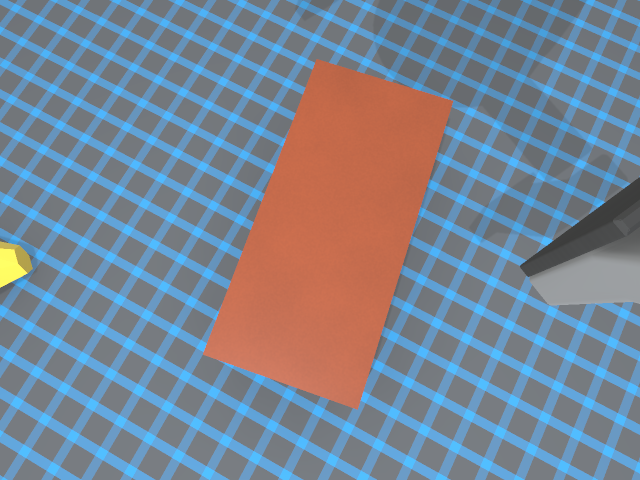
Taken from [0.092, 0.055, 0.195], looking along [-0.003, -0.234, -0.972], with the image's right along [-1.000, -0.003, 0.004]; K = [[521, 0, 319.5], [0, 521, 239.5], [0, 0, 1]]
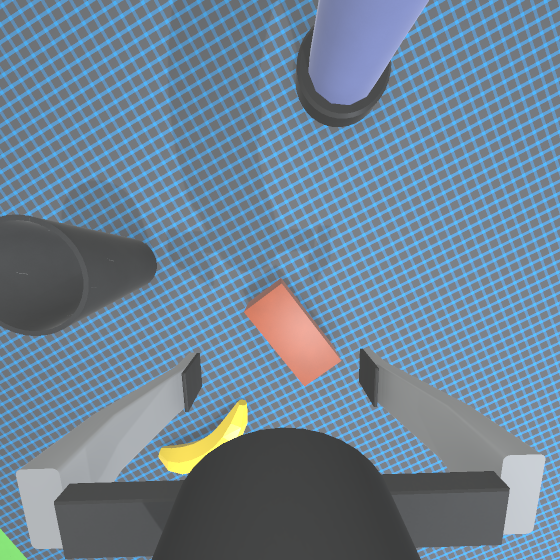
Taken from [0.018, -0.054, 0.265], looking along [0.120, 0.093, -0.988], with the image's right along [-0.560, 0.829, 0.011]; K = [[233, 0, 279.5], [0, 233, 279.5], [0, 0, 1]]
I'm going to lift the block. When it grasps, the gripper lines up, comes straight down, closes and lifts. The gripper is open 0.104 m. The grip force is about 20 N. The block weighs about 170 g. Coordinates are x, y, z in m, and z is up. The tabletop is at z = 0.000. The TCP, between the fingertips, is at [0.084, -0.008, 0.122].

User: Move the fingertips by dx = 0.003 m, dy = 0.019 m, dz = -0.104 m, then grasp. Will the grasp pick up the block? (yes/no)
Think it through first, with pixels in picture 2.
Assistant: Open fingertips: [244, 330] and [338, 327]
Their height above the table: 0.018 m
Way in: clear.
The fingers overlap it by 0.022 m from their tips.
Width at the pads: 0.068 m
Once gripped, the pads press on it about 10° from head-on.
Weight: about 170 g
Center of mass: [292, 329], 0.001 m horizontally from the middle of where it's gripped
The pads can hold that.
Answer: yes
